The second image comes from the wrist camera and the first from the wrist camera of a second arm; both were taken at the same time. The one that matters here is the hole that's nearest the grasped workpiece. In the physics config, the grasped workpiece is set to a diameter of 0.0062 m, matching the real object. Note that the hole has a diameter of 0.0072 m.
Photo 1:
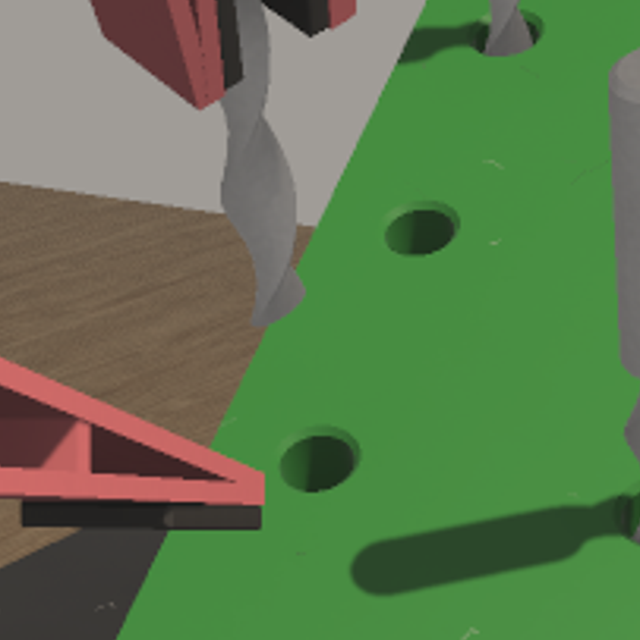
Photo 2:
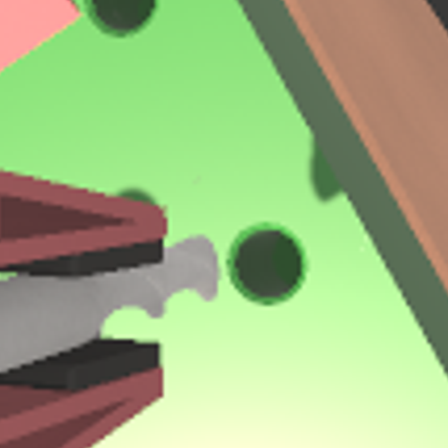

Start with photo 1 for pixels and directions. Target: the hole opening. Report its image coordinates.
(315,458)
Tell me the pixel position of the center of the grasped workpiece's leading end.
(278,306)
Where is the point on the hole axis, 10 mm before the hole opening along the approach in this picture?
(299,386)
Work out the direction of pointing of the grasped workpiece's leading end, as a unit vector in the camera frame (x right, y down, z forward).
[0.20, 0.64, 0.74]
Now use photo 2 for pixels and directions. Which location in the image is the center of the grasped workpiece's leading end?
(204,267)
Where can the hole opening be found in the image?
(266,263)
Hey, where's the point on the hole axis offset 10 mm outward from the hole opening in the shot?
(240,268)
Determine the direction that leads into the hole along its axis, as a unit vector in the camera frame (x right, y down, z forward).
[0.38, 0.02, 0.92]
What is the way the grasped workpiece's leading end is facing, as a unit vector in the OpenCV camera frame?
[0.38, -0.02, 0.92]
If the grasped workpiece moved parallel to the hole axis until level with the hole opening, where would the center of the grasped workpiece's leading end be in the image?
(262,258)
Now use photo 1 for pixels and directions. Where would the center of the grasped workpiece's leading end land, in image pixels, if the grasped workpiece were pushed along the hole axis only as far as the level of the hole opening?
(314,464)
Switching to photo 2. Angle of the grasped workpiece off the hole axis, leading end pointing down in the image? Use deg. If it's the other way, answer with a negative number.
-2
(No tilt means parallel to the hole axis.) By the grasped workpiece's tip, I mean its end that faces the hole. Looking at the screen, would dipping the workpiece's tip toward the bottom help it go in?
Yes
